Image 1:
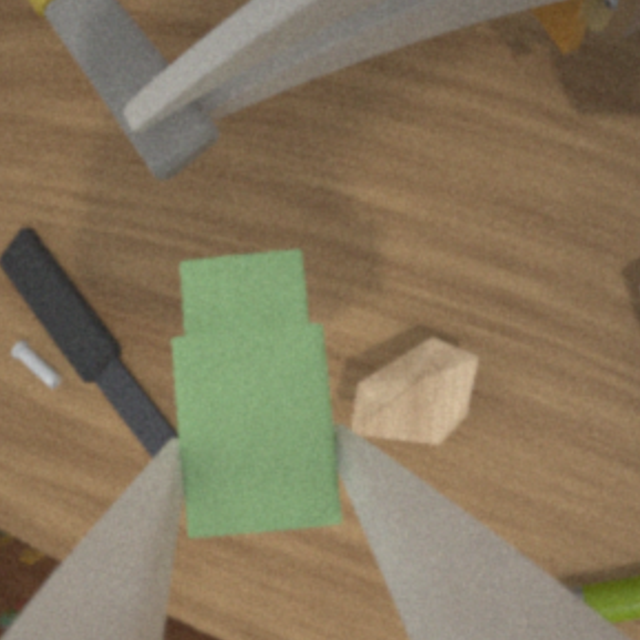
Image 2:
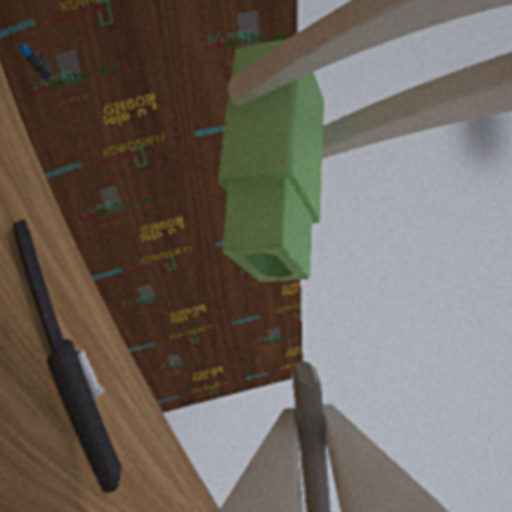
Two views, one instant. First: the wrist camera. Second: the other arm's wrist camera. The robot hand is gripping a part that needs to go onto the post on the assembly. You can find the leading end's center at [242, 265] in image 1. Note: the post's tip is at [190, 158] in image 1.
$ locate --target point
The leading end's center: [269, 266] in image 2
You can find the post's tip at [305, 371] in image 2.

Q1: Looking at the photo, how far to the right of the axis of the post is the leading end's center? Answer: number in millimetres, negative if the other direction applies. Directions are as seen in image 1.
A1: -3.5
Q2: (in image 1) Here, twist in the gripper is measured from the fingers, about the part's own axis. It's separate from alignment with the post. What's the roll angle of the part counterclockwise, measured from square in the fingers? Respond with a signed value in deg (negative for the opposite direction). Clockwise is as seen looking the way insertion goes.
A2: 3.4
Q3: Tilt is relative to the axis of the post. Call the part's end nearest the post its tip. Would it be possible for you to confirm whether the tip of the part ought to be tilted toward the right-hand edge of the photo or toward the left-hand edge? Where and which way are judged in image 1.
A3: It ought to be tilted toward the left-hand edge.
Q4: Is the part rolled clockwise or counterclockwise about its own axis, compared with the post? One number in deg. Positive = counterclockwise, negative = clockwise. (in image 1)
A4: -19.1
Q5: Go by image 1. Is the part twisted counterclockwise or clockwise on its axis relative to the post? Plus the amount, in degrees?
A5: 19.1 degrees clockwise
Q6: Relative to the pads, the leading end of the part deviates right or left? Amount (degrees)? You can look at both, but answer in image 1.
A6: 0.0 degrees
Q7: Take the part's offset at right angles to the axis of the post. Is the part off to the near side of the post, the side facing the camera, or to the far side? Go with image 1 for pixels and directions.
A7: far
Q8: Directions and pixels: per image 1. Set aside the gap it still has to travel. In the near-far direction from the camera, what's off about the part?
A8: It's too far from the camera.
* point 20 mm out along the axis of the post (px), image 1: [239, 229]
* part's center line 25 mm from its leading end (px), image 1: [252, 383]
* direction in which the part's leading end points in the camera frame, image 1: [-0.09, -1.00, 0.03]
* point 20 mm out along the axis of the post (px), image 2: [298, 286]
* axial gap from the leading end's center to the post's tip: 24.4 mm
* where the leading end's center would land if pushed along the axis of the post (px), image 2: [279, 367]
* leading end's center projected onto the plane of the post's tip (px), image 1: [184, 179]
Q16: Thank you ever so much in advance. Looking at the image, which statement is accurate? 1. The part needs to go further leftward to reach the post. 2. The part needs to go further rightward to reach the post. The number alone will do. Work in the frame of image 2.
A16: 2
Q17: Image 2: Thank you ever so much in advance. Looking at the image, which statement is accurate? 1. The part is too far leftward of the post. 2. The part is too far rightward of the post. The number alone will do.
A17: 1
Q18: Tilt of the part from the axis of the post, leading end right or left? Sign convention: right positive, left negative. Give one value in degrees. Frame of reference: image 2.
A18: -6.8
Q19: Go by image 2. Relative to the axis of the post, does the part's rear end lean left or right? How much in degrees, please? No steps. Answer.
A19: 6.8 degrees right
